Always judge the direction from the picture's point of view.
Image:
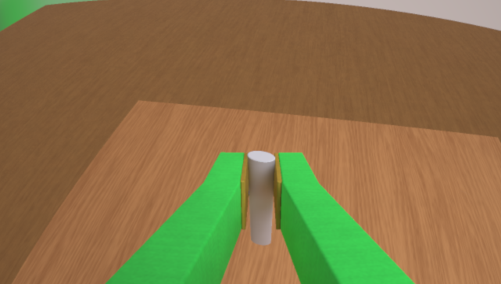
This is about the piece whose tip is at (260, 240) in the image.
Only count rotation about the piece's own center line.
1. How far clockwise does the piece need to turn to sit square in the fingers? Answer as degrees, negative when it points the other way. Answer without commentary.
-12

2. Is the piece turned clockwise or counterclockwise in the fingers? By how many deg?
clockwise, 12 degrees
